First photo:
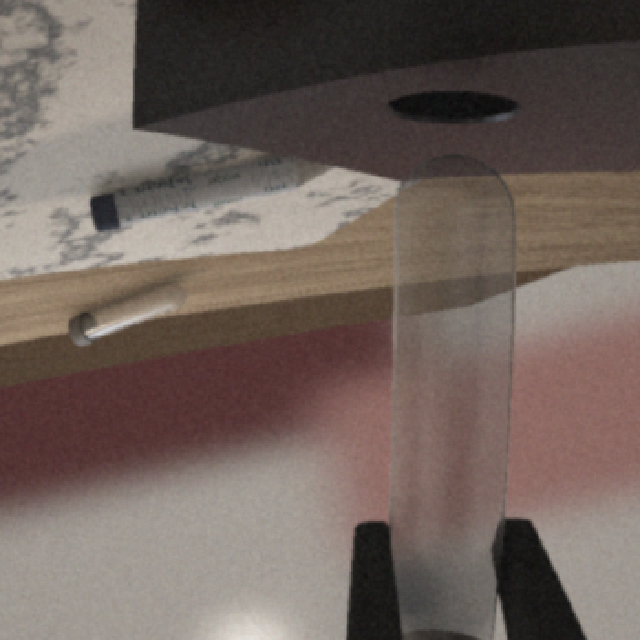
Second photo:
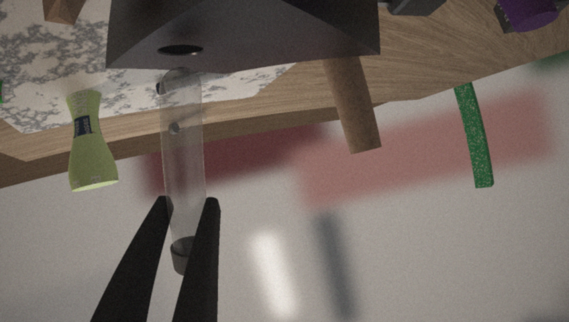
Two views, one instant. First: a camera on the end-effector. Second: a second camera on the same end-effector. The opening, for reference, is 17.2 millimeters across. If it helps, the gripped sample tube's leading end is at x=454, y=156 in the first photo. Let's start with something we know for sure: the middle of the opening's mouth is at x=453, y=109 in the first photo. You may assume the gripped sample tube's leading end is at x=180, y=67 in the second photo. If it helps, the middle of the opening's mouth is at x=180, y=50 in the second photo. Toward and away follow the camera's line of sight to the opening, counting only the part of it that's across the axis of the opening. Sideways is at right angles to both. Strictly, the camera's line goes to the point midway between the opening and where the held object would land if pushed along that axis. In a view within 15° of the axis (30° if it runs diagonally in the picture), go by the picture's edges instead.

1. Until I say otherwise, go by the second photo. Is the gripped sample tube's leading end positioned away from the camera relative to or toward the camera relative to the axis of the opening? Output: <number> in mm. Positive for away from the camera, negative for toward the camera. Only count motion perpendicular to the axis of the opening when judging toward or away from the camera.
+0.2

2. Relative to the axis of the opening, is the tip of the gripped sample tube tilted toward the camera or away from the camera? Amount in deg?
0°
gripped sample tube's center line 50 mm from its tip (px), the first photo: x=446, y=522
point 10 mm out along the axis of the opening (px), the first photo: x=454, y=181
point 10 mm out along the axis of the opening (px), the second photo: x=180, y=76
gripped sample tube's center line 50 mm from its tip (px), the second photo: x=186, y=197
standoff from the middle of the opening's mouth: 6.6 mm
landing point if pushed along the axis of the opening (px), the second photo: x=181, y=50
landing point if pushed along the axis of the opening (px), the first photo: x=453, y=109
